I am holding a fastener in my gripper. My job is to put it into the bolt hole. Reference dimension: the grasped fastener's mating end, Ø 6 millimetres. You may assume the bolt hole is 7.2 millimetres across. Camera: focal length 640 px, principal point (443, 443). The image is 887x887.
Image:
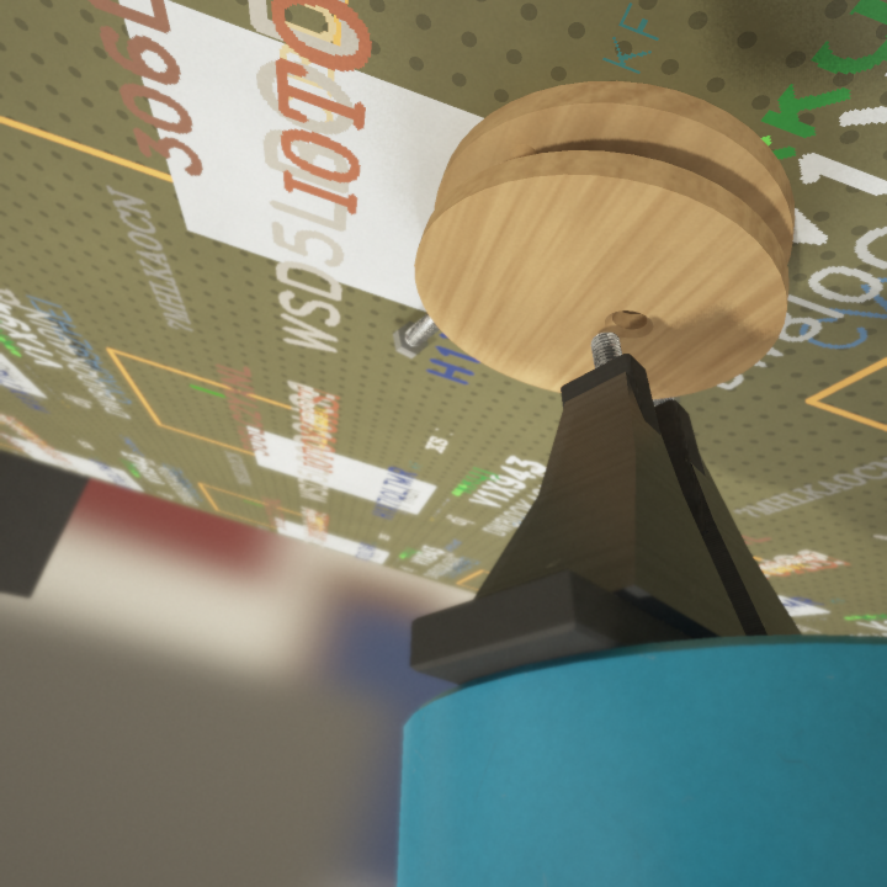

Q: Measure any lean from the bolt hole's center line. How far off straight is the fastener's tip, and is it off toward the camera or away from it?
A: 12°, away from the camera
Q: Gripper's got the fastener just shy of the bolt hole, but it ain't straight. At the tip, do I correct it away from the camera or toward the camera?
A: Toward
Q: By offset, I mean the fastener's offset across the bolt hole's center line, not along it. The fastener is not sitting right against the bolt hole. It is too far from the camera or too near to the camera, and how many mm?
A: Too far from the camera, by 2.9 mm.
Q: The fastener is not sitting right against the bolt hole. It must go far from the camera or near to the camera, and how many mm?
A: Near to the camera, by 2.9 mm.
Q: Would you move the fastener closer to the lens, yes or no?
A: Yes
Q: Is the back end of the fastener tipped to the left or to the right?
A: right
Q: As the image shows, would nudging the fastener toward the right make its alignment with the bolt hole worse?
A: No
